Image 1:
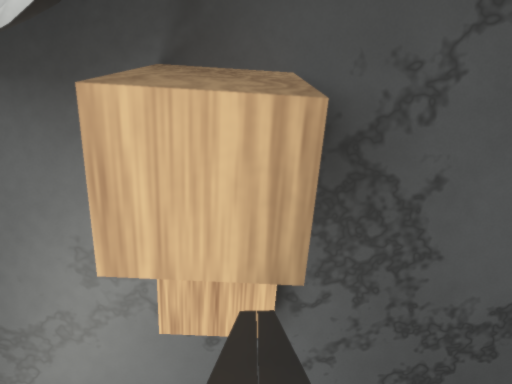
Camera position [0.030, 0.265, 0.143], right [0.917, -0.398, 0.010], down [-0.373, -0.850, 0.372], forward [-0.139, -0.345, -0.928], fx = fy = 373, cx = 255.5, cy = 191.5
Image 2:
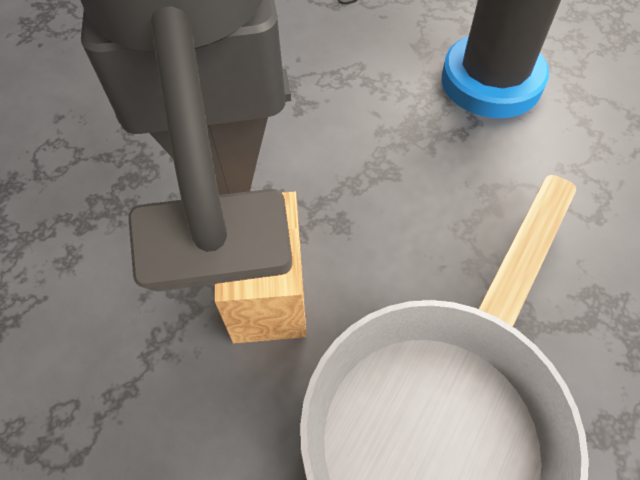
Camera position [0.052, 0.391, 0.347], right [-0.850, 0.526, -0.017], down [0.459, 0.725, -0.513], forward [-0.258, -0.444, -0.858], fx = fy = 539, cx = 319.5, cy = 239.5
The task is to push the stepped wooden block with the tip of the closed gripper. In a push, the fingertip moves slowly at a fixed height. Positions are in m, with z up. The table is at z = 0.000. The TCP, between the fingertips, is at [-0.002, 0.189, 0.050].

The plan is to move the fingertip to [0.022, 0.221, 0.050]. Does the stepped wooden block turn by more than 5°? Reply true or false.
true

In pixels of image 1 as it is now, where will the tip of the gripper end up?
[289, 214]

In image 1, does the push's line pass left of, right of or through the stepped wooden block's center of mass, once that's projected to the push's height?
Right of it

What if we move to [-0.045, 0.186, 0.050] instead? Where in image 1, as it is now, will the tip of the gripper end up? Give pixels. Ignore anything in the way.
[142, 374]

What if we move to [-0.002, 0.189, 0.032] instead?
[256, 288]

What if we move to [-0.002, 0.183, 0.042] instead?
[264, 321]

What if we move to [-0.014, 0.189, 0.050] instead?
[221, 337]
